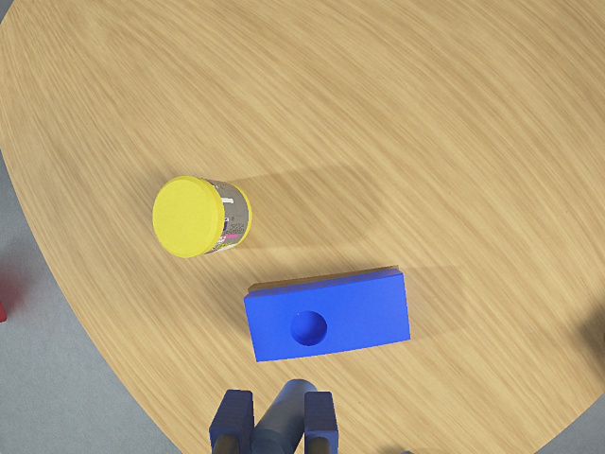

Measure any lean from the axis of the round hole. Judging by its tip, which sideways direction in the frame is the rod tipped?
Right
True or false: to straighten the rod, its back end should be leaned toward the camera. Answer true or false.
true
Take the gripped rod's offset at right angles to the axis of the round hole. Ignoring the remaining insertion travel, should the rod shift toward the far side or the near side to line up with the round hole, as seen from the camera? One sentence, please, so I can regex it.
It should shift toward the near side.
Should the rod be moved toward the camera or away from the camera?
toward the camera
